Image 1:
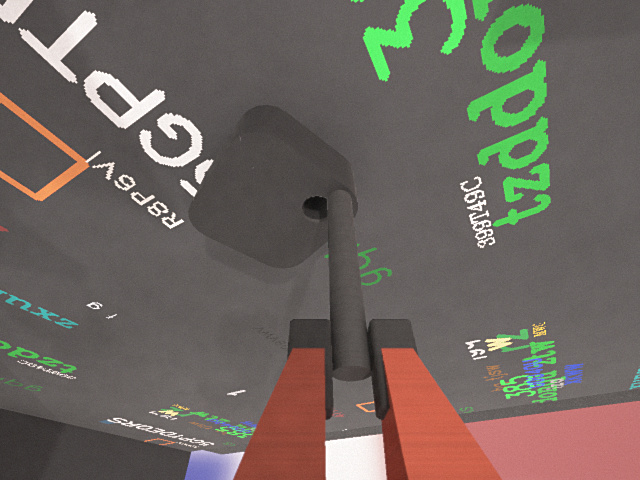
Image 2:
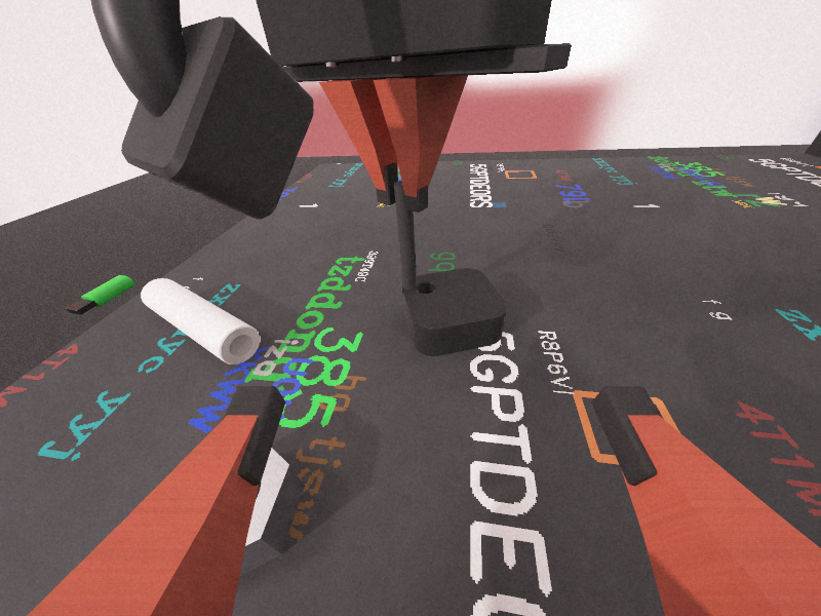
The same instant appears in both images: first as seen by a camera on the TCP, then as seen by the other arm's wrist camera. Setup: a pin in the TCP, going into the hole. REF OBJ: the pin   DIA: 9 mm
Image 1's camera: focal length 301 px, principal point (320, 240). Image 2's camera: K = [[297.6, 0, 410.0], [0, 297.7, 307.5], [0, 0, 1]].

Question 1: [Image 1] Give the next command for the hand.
Move the pin 8.4 mm left and 5.6 mm away from the camera. Then push it straight in.
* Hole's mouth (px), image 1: (317, 209)
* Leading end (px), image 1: (339, 200)
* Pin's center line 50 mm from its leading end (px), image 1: (348, 323)
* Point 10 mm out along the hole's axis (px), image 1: (316, 227)
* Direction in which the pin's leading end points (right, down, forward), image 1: [0.00, -0.71, 0.70]
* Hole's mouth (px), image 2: (425, 287)
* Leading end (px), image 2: (409, 285)
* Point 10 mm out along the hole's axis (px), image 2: (425, 274)
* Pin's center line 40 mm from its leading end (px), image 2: (405, 225)
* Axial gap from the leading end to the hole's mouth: 1.8 mm
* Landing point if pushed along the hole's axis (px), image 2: (410, 287)
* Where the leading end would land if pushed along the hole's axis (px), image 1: (338, 197)
